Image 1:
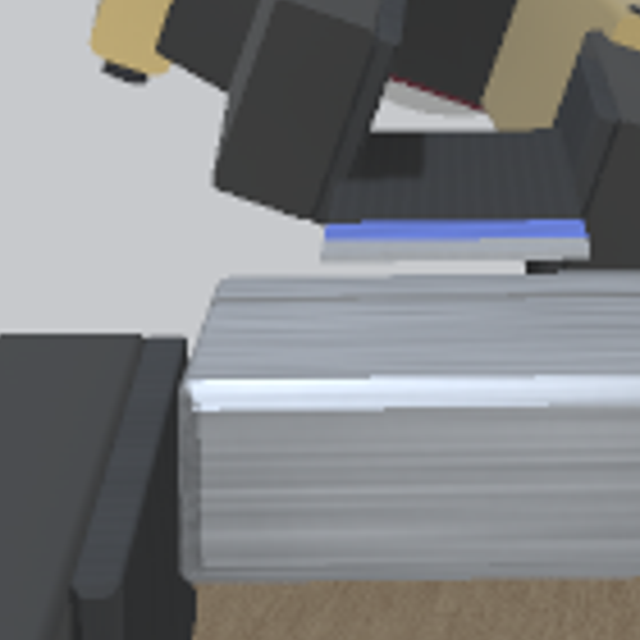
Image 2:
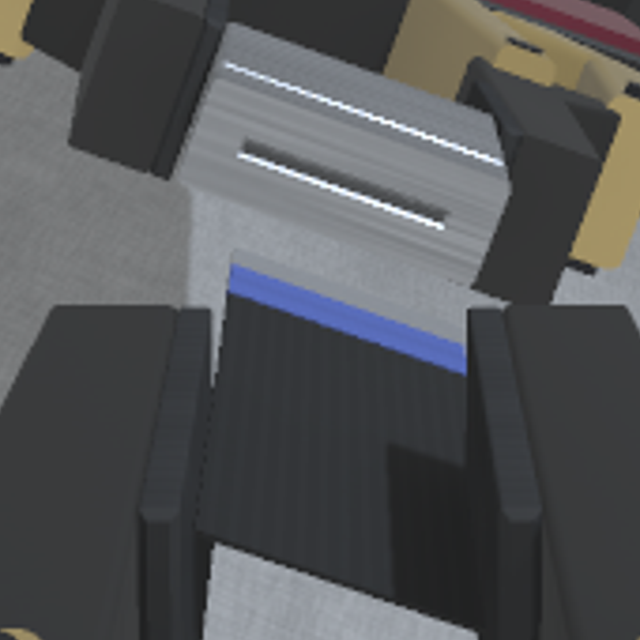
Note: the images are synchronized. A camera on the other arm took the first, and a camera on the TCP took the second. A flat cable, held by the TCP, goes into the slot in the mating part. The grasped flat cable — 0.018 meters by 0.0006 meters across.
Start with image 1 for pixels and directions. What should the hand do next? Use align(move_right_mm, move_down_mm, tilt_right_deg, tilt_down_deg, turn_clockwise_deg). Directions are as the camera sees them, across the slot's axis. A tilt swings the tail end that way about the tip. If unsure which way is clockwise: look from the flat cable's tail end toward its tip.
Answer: align(0.1, 0.0, 0, 0, 0)
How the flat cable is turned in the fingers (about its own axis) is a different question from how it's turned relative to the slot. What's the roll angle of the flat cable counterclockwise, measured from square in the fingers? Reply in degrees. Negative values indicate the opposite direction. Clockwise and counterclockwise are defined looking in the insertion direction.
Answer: -20
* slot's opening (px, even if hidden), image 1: (458, 361)
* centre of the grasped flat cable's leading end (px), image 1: (455, 256)
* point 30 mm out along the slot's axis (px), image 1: (457, 250)
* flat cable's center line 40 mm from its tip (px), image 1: (454, 151)
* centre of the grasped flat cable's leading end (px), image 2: (347, 290)
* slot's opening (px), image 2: (344, 183)
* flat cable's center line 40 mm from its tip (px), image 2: (349, 516)
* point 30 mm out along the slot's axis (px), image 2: (345, 297)
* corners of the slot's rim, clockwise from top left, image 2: (245, 140), (447, 213), (442, 225), (241, 153)
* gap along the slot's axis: 28.3 mm
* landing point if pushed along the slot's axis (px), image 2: (345, 183)
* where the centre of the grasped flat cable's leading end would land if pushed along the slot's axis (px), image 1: (456, 362)
